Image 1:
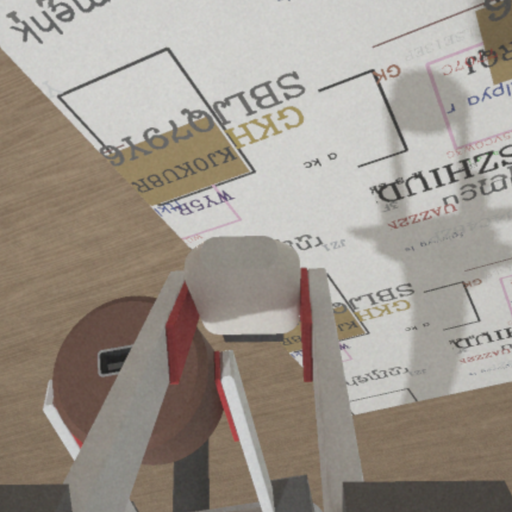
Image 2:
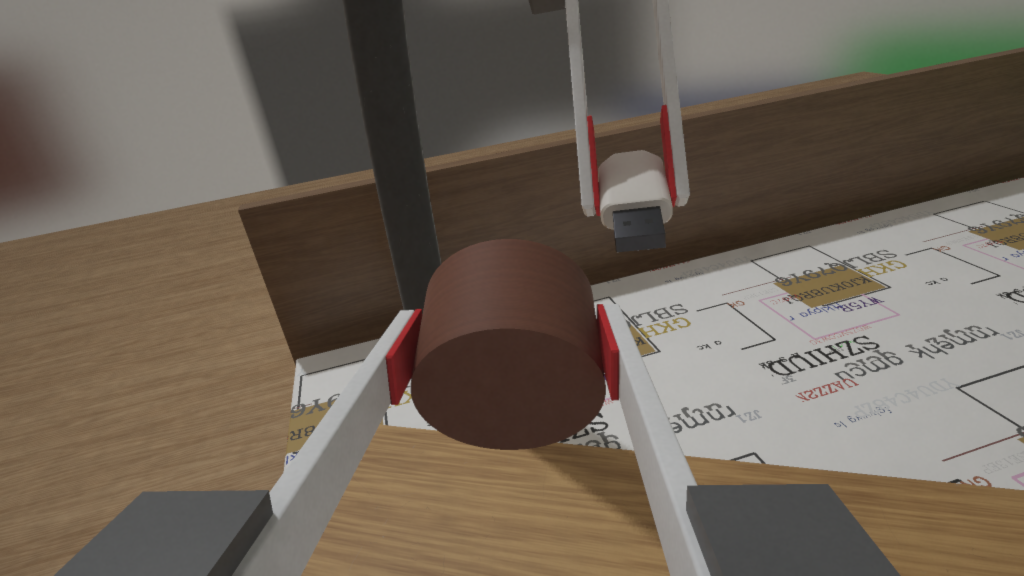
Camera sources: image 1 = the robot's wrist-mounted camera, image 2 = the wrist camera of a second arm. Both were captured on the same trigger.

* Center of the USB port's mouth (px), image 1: [126, 359]
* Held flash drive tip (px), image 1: [254, 331]
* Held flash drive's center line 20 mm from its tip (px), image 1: [248, 298]
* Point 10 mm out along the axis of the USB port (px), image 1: [113, 348]
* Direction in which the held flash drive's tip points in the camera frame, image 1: [0.05, 0.40, 0.92]
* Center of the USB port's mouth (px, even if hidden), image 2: [510, 306]
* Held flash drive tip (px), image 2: [640, 243]
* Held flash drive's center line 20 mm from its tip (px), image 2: [634, 198]
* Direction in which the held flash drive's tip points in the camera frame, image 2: [-0.09, 0.66, -0.75]
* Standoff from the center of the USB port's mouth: 17 mm
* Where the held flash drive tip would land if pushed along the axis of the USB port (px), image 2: [652, 289]
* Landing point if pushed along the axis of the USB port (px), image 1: [264, 351]
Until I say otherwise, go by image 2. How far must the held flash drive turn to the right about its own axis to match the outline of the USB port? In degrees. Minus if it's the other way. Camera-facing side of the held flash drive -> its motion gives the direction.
+8
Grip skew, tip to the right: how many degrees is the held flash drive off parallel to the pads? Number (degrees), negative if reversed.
0
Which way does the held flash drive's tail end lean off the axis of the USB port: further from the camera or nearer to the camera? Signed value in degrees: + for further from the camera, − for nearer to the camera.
+1
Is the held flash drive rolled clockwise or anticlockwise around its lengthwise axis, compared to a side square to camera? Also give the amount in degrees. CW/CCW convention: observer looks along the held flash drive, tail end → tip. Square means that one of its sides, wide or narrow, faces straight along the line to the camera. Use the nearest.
3° anticlockwise
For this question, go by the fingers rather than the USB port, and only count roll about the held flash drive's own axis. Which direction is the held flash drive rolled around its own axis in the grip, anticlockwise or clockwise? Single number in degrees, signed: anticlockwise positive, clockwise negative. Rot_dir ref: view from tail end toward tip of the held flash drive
0
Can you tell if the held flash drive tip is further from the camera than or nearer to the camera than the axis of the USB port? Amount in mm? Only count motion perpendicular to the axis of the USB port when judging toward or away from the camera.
0 mm
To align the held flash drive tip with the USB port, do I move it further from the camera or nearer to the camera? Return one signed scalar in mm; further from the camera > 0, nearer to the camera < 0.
0
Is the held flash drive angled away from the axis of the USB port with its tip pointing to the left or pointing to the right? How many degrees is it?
4° left
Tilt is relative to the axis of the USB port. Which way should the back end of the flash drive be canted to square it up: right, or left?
It should be canted left.
